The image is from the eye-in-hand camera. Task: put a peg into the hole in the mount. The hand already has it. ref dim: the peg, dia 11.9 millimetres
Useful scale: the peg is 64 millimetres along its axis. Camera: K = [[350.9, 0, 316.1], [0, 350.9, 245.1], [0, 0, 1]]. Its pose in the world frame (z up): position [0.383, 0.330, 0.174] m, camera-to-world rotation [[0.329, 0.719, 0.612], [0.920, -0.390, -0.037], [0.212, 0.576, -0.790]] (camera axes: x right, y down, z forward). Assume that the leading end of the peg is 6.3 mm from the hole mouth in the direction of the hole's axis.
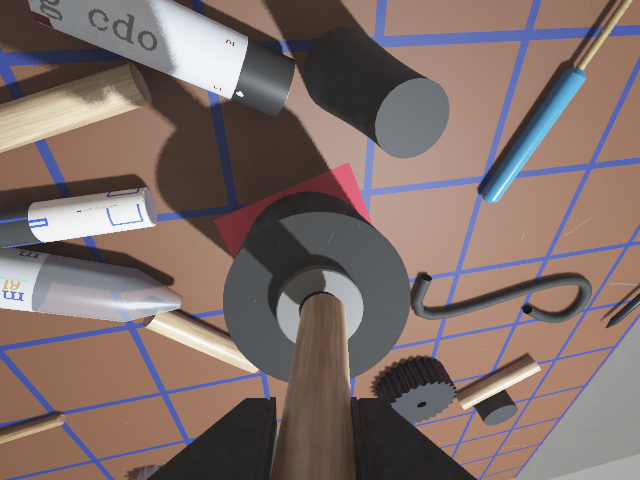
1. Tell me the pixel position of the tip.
(323, 313)

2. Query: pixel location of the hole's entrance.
(320, 311)

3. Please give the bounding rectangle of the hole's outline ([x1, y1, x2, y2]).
[298, 291, 341, 330]

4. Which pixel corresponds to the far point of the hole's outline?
(323, 330)

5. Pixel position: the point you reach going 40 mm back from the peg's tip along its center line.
(316, 436)

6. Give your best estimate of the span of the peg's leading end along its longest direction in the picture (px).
44 px

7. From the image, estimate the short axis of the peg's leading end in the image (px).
39 px

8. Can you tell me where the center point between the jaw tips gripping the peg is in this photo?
(313, 421)

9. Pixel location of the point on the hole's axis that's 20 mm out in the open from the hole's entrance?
(327, 349)

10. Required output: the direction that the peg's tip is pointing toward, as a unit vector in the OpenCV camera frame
[0.05, -0.30, 0.95]

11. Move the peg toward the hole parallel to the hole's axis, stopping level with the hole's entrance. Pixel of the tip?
(321, 303)

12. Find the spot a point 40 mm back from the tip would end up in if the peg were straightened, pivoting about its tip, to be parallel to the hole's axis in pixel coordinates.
(346, 427)

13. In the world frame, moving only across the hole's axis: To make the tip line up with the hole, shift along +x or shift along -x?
+x

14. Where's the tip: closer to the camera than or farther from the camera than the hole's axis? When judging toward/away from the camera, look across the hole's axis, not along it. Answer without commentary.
Closer

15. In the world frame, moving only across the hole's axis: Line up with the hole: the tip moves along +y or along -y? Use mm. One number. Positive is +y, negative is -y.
-1

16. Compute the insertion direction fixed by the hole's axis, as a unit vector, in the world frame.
[0.38, 0.00, -0.93]

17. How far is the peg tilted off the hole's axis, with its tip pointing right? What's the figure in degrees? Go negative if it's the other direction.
7

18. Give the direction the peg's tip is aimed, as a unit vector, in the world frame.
[0.38, 0.13, -0.92]

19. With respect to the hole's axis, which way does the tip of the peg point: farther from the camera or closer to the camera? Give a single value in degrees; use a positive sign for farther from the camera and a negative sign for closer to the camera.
-1

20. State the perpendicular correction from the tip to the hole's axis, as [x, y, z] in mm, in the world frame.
[1.8, -1.2, 0.7]

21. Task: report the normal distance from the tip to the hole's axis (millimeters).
2 mm
